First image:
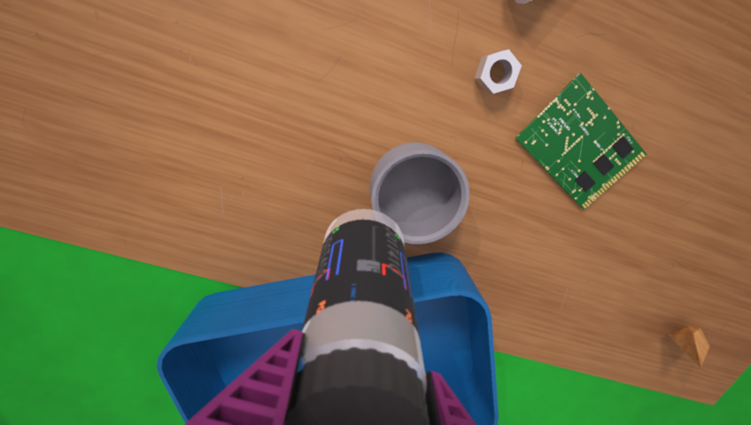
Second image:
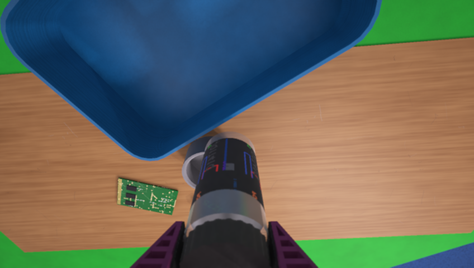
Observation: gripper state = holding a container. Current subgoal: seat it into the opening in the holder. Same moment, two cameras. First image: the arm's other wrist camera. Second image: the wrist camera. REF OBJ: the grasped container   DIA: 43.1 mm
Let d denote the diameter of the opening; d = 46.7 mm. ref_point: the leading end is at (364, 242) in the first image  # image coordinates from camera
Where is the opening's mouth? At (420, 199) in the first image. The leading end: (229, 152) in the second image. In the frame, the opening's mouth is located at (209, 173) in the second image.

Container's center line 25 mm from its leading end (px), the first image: (363, 269)
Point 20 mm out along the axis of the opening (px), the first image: (427, 211)
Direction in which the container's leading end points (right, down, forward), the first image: [0.00, -0.45, 0.89]
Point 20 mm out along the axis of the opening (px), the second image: (207, 189)
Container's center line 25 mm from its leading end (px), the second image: (229, 169)
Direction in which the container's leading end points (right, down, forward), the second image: [0.00, -0.45, 0.89]
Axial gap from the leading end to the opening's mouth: 8 mm
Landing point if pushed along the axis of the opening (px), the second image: (230, 147)
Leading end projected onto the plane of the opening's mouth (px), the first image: (363, 236)
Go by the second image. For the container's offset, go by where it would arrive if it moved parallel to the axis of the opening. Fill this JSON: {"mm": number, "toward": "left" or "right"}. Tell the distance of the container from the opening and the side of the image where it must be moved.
{"mm": 17, "toward": "left"}
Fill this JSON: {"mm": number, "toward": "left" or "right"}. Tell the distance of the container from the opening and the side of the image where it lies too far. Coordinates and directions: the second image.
{"mm": 17, "toward": "right"}
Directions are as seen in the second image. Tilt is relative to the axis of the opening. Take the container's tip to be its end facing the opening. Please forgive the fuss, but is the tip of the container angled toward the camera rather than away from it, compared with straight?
No
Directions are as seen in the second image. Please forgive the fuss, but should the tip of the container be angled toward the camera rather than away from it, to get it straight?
Yes
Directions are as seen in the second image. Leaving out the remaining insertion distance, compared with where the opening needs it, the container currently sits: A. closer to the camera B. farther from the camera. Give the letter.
A
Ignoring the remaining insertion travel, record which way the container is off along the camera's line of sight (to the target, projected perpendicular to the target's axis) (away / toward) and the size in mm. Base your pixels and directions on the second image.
Toward, 35 mm
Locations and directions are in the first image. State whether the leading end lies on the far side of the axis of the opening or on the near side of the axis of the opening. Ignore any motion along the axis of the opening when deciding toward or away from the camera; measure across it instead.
Far side
